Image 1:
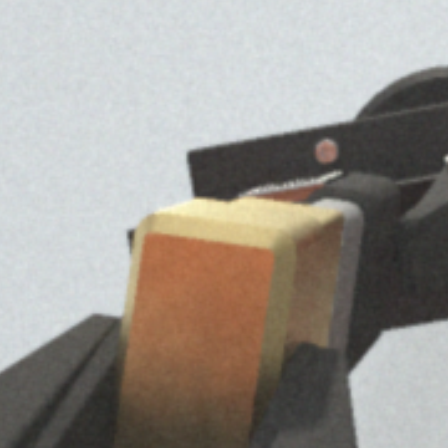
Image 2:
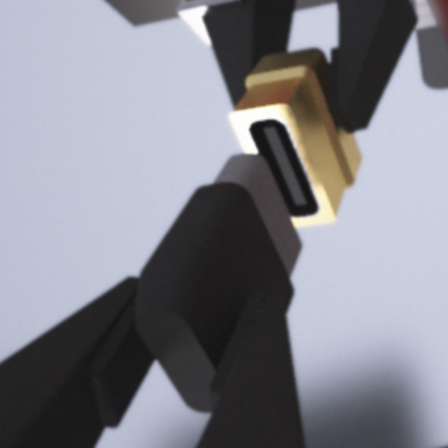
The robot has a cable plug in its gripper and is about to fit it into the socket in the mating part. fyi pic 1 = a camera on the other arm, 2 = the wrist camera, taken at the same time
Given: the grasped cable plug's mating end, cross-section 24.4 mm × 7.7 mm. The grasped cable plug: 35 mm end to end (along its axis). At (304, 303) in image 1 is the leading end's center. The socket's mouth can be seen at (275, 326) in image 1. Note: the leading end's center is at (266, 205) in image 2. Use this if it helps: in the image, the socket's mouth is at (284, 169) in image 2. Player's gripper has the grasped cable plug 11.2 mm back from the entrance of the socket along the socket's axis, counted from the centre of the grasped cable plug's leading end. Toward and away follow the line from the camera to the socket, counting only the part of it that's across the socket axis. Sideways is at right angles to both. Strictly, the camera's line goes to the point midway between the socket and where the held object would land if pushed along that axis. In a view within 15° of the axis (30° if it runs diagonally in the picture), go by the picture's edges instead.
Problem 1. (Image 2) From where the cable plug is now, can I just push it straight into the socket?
Yes. It's lined up and straight, so guide it straight in.

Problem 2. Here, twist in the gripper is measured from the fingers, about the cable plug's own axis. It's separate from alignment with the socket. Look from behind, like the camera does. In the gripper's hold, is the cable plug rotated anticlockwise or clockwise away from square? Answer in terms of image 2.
It's rotated anticlockwise by 18 degrees.

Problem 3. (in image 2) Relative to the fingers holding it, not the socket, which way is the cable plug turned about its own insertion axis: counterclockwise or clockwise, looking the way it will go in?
Counterclockwise
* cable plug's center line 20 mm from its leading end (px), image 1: (345, 271)
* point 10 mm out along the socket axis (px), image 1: (302, 306)
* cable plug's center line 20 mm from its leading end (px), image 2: (226, 285)
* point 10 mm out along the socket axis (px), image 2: (269, 201)
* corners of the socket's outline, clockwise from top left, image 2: (243, 121), (282, 115), (322, 214), (286, 219)
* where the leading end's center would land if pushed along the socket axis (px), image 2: (284, 169)
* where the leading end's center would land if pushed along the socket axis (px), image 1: (275, 326)
